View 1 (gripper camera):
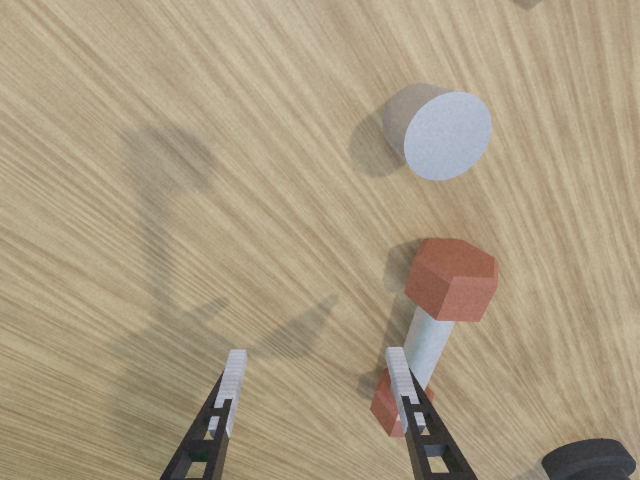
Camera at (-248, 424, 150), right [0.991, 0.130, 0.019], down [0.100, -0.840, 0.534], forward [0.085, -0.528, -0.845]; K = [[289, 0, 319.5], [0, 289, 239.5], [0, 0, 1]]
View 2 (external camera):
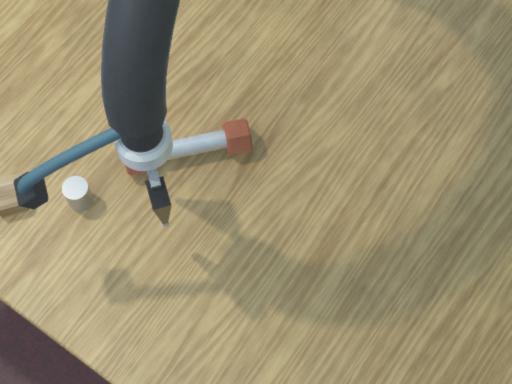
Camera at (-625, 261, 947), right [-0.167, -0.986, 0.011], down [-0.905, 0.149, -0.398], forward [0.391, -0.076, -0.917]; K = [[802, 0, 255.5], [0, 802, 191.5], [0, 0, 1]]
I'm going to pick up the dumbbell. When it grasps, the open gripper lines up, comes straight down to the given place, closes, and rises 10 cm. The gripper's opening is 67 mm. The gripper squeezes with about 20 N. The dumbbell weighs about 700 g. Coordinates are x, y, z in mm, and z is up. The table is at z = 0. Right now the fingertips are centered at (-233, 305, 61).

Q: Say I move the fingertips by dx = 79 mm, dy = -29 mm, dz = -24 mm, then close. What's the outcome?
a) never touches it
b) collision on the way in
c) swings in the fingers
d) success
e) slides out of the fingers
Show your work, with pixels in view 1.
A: Open fingertips: (381, 358) and (487, 356)
Their height above the table: 38 mm
Way in: clear.
Between the pads: nothing. They close 4 mm short of it.
Answer: a
